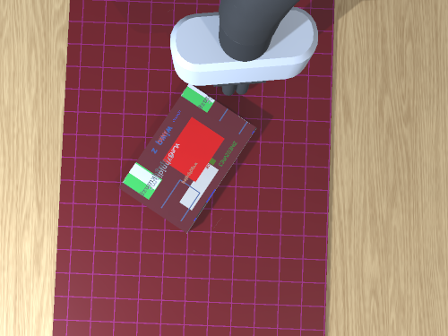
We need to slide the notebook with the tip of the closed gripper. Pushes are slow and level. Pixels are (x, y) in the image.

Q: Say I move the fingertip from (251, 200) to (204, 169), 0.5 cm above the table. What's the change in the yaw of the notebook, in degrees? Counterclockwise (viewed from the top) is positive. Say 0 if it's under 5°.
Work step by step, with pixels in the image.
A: In the image, it goes mostly left.
The center of mass is at (187, 158).
The push's line passes through the center of mass.
Pushing left, through the center of mass, slides it with almost no turn.
Answer: 0
